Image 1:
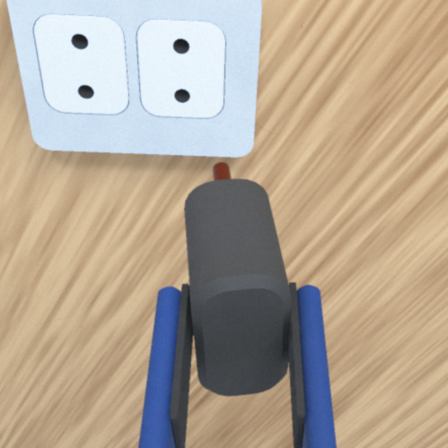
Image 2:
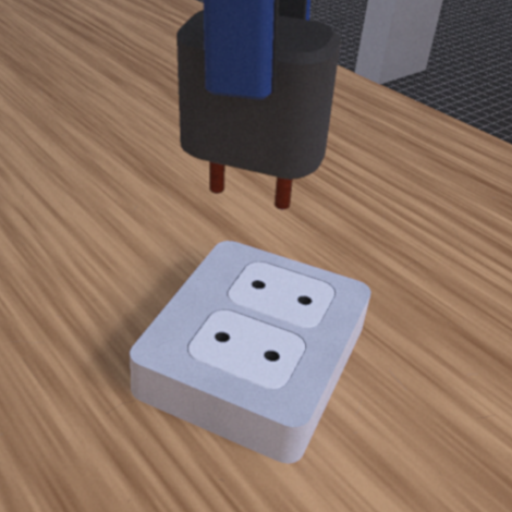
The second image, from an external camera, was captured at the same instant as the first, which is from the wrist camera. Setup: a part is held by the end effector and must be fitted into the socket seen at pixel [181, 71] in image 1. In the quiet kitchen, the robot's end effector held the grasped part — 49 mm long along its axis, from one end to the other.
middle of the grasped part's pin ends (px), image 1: (222, 197)
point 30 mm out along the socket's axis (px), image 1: (174, 116)
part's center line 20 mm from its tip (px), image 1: (229, 248)
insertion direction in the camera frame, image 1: [-0.02, -0.63, 0.78]
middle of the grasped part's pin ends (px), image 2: (248, 198)
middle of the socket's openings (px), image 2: (246, 346)
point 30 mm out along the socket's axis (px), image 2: (254, 280)
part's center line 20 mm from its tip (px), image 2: (251, 137)
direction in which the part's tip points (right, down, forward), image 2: [0.06, 0.73, 0.68]
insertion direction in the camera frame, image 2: [0.00, 0.80, 0.60]
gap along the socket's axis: 71.4 mm
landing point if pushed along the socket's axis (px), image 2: (230, 376)
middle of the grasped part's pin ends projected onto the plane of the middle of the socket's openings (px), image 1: (227, 71)

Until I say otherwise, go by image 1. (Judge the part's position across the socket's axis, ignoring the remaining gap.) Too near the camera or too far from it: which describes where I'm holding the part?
Too near the camera.

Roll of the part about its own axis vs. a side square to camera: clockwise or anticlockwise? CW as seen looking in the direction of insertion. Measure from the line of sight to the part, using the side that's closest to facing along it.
clockwise

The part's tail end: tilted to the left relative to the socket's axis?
no

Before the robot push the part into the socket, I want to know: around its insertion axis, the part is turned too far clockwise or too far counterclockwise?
Too far counterclockwise

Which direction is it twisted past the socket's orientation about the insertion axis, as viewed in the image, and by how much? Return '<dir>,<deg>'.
counterclockwise,3

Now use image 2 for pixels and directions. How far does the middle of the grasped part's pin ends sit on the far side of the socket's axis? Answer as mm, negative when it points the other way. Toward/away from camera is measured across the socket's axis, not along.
-15.3
